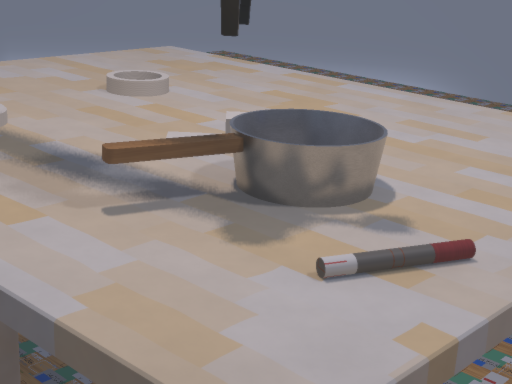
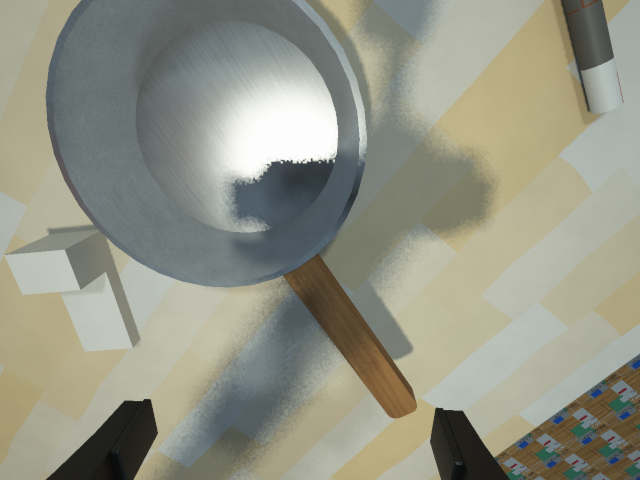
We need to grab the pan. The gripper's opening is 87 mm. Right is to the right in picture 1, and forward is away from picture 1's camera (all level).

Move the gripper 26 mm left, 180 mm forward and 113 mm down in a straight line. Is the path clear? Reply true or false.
true
